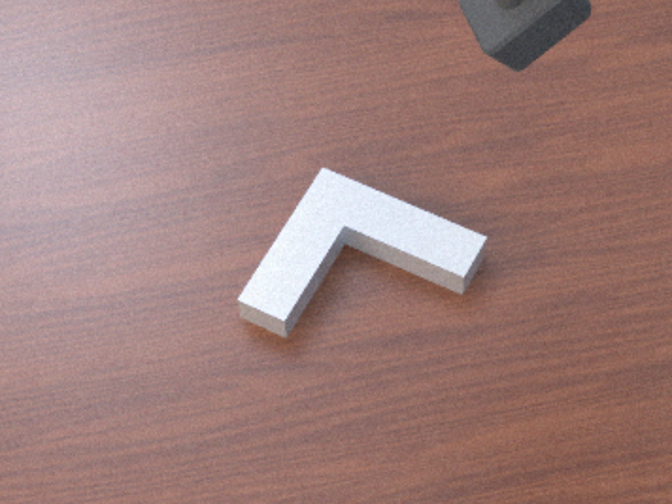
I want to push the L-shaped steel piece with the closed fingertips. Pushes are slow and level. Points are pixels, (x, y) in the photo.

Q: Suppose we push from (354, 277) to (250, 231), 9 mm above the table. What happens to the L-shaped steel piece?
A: It slides, and turns clockwise by about 30° (seen from above).
